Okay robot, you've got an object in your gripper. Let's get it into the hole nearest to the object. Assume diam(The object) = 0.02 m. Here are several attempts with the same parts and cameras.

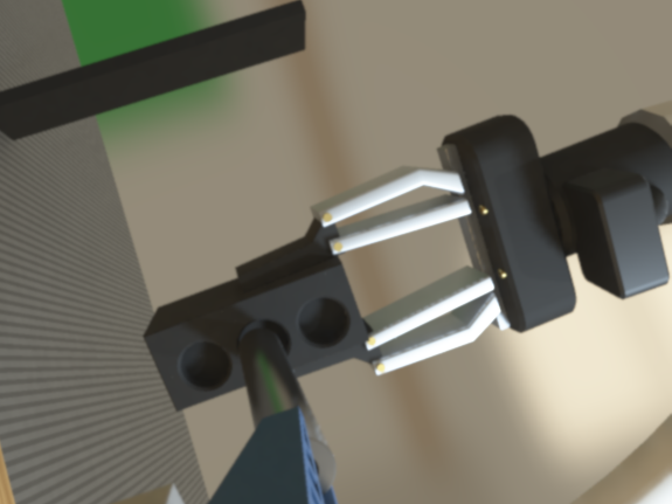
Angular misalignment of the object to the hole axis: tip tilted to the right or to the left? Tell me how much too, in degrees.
Left, 5°
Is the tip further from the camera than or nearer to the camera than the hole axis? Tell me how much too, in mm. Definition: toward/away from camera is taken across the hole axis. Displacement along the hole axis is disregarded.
Further, 0.8 mm
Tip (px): [259, 348]
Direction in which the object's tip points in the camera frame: [-0.14, -0.14, 0.98]

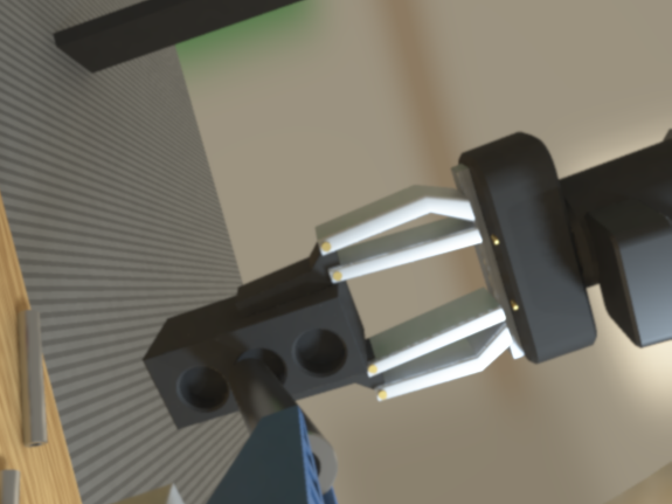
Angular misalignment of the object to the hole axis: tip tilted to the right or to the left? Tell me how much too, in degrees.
Left, 9°
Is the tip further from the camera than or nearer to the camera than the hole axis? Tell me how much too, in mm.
Further, 2.9 mm
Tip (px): [249, 379]
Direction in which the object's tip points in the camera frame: [-0.19, -0.02, 0.98]
